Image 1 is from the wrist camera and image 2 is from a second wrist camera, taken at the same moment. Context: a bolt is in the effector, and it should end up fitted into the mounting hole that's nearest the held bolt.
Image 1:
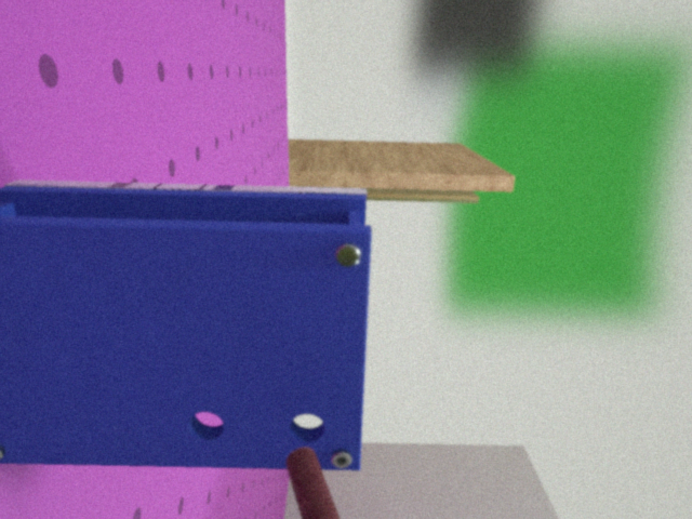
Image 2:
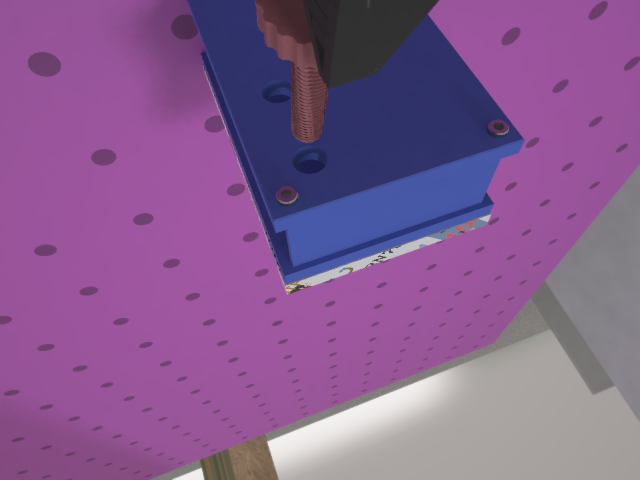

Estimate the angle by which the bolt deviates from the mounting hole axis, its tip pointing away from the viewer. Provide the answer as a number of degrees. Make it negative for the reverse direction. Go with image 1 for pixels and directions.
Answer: 0

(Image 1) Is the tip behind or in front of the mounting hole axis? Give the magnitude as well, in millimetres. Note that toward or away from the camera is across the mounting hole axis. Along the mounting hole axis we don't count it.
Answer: 0.0 mm

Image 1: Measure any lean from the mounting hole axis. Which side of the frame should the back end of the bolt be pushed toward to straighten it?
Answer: Left

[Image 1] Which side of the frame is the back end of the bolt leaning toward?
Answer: Right
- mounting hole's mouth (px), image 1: x=307, y=428
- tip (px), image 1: x=300, y=458
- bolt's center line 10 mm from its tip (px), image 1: x=311, y=490
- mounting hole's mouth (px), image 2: x=309, y=159
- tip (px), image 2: x=306, y=128
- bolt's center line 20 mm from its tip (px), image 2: x=309, y=89
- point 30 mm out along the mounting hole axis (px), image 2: x=303, y=70
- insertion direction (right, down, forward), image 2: [0.03, 0.50, 0.86]
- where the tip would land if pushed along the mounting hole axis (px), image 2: x=308, y=157
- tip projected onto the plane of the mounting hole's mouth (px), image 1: x=303, y=428

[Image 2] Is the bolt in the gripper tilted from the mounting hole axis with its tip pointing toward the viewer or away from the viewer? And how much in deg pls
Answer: 19° away
